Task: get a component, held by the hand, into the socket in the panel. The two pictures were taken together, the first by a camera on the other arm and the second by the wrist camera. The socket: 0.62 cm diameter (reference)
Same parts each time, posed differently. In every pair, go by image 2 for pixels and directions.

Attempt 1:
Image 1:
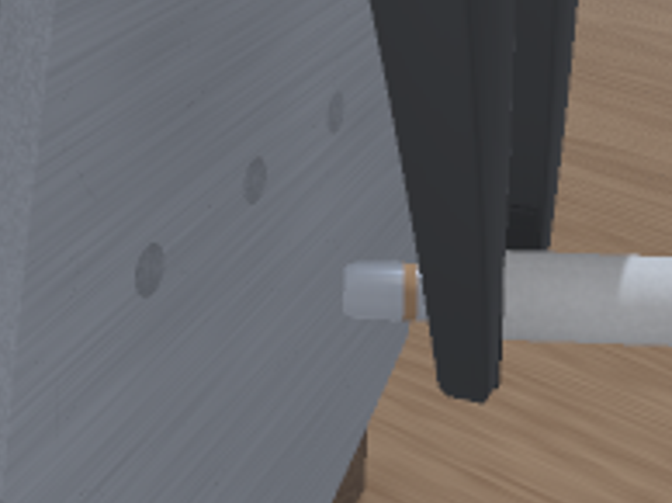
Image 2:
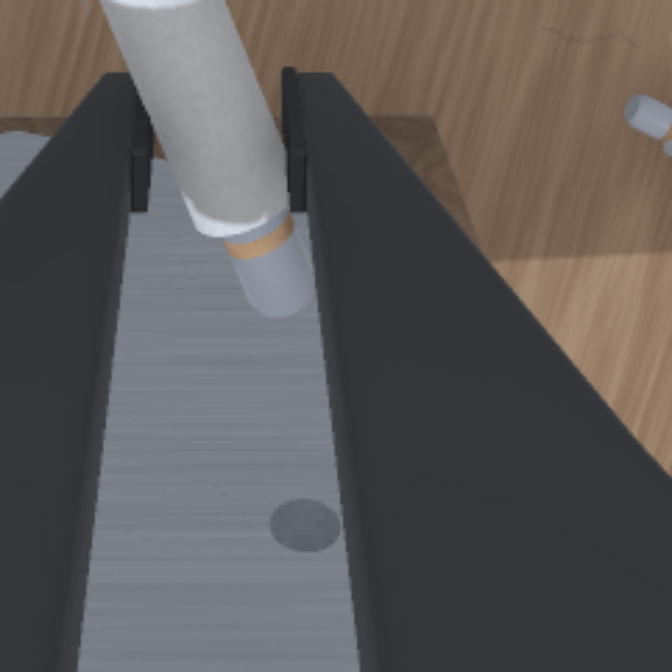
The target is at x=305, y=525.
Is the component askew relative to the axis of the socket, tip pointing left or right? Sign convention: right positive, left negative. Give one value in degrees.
21

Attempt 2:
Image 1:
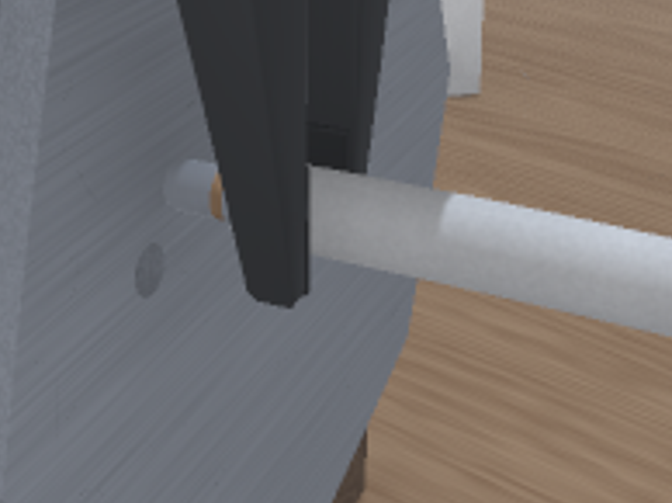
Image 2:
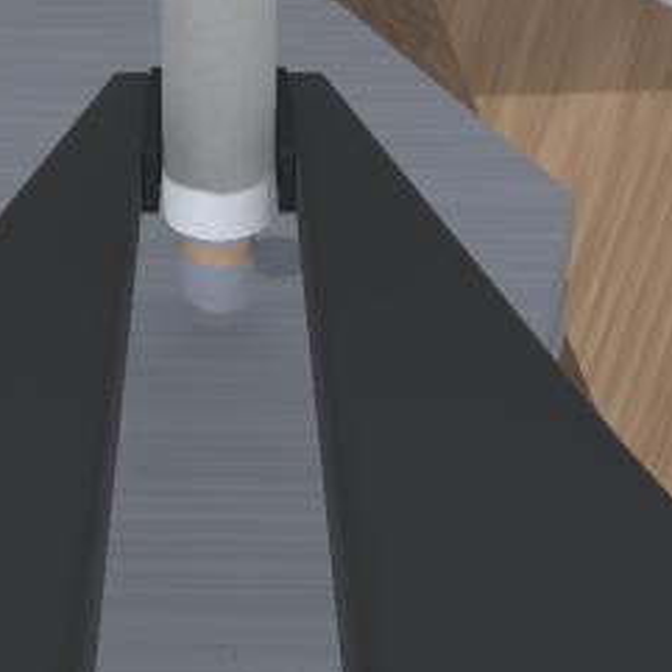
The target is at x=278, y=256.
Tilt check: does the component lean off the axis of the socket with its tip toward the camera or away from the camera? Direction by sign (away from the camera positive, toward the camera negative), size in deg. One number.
-1
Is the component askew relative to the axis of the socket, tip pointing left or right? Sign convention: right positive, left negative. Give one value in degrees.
1

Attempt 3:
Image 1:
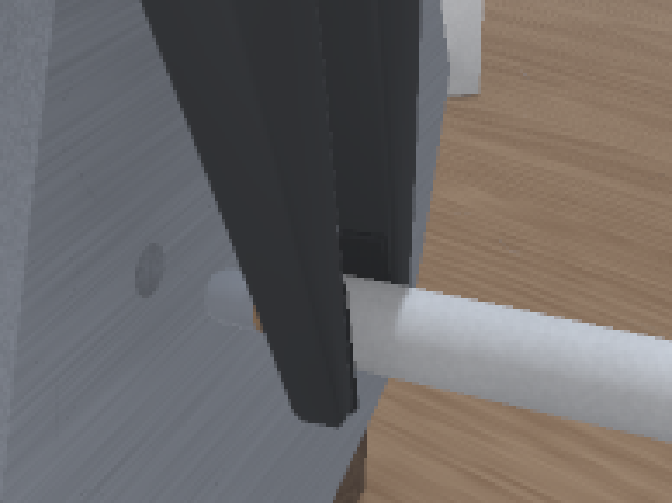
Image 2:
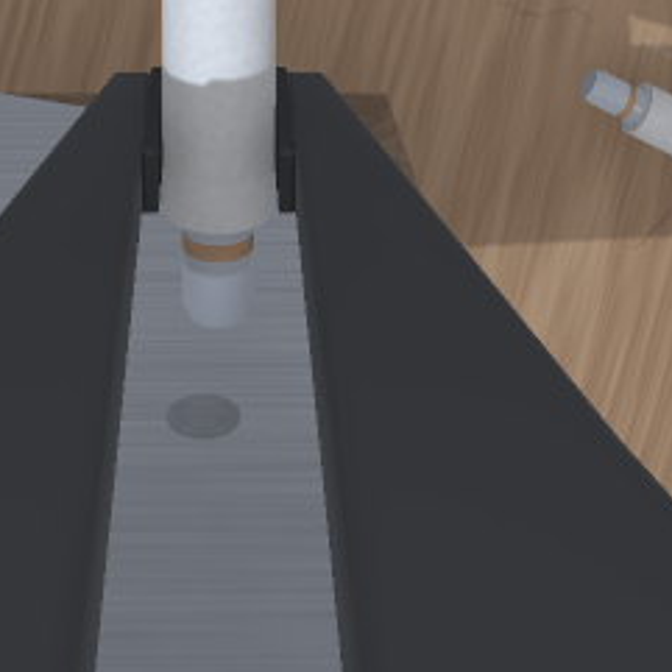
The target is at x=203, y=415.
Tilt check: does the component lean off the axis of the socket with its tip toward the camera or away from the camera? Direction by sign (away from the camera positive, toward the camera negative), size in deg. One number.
2
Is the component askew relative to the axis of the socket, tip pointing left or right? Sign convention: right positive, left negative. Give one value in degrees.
0

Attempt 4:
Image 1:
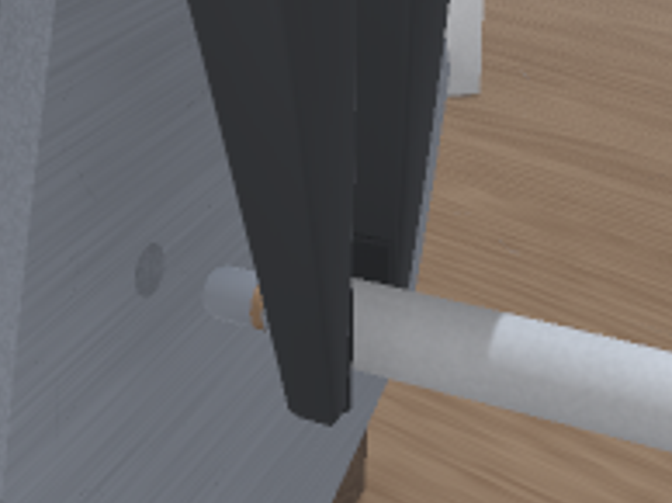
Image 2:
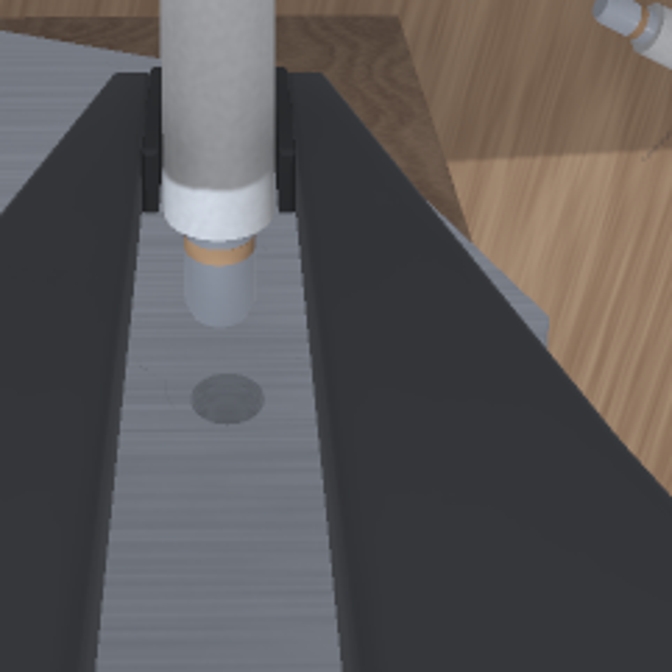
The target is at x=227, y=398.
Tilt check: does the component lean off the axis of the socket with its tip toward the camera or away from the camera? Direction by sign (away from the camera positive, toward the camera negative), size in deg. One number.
0
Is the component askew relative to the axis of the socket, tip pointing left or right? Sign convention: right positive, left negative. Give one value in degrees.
0

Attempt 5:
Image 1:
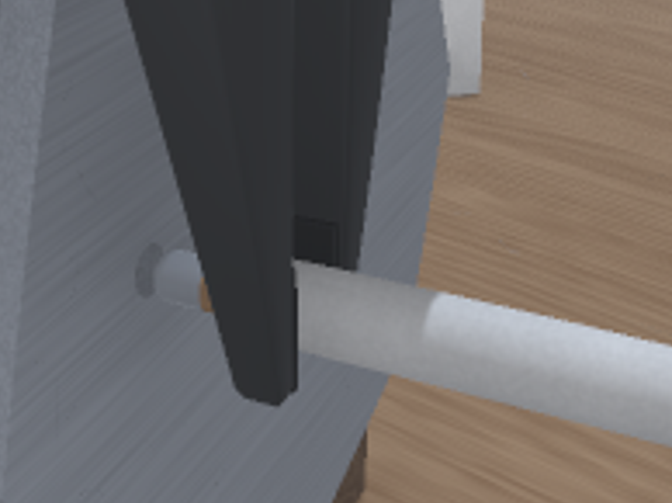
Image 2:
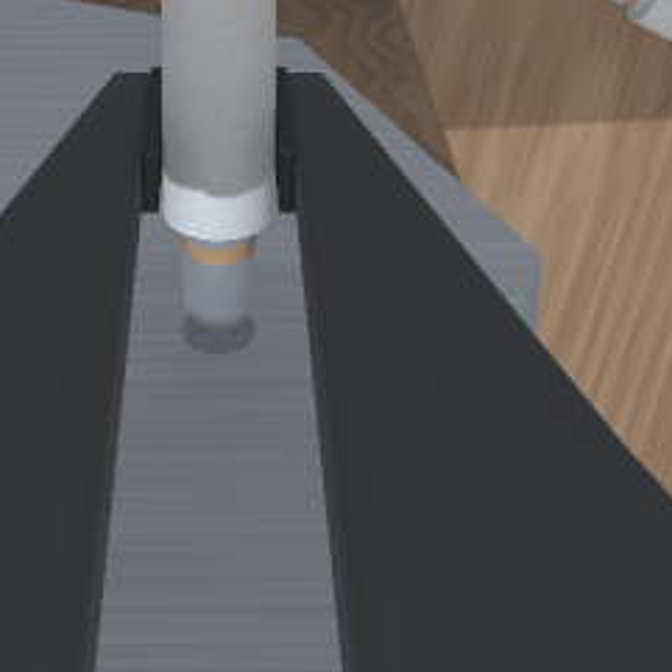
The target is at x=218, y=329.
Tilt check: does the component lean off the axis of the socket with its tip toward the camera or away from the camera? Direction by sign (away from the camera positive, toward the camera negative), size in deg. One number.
0
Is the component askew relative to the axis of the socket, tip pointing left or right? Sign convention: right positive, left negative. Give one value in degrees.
0

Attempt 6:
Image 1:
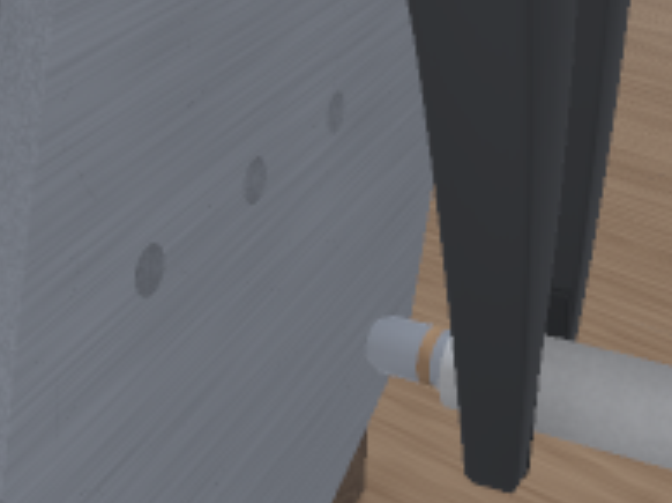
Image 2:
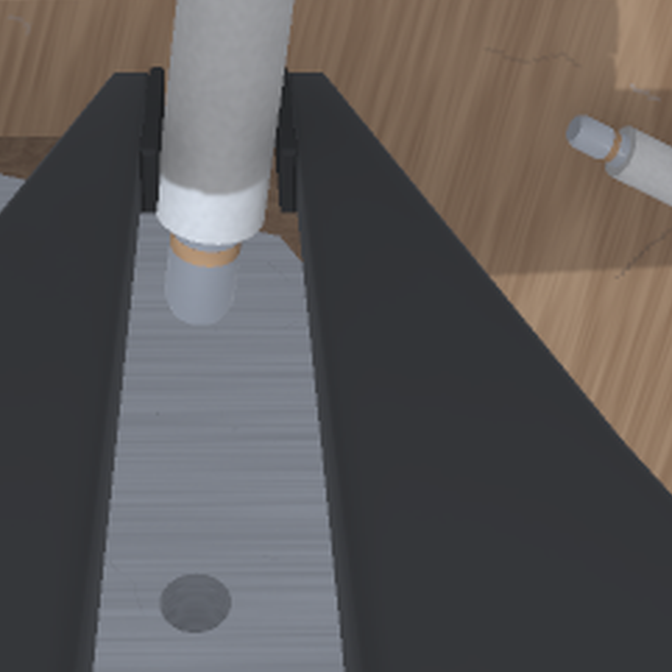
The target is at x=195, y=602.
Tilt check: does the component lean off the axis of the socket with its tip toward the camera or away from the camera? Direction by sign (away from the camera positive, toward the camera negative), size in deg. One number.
4
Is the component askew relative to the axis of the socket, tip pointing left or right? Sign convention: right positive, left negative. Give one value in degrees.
-6
